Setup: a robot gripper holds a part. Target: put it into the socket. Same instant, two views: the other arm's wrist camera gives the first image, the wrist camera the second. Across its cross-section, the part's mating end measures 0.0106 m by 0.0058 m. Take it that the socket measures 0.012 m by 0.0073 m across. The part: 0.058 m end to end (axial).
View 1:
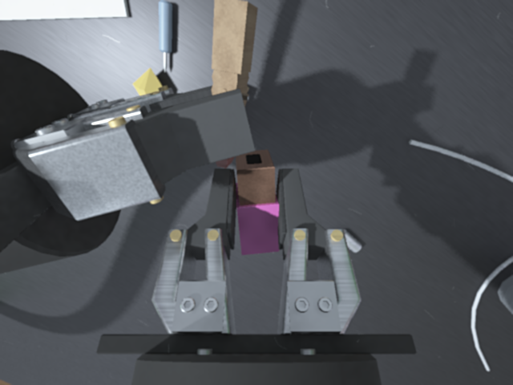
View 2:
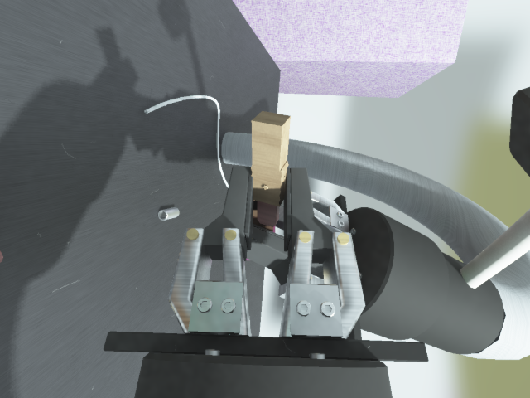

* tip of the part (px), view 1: [224, 164]
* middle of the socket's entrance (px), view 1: [253, 158]
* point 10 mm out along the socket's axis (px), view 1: [252, 138]
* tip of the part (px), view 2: [267, 222]
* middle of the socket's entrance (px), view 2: [255, 205]
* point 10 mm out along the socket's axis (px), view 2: [254, 193]
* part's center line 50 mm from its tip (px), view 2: [270, 137]
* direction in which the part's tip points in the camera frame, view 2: [-0.02, 0.77, 0.64]
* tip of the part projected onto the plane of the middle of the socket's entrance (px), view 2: [267, 224]
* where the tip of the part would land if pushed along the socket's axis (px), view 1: [225, 168]

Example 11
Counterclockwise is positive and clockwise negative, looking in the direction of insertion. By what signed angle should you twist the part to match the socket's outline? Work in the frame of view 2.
+20.2°

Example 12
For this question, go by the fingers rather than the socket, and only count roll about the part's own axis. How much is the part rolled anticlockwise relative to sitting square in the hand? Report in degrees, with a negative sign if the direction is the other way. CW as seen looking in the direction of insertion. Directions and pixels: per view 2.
-20.1

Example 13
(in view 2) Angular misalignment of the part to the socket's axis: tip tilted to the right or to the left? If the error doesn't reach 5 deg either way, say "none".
none

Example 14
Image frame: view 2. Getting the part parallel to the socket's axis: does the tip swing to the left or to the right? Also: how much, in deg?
right, 0.6 deg

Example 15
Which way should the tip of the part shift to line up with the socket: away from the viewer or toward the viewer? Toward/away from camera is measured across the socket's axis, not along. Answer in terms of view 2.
away

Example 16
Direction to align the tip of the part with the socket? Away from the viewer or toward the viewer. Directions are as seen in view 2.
away

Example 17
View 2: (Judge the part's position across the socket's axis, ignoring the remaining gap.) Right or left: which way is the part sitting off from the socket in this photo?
right

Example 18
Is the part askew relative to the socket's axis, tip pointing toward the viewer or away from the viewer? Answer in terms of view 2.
toward
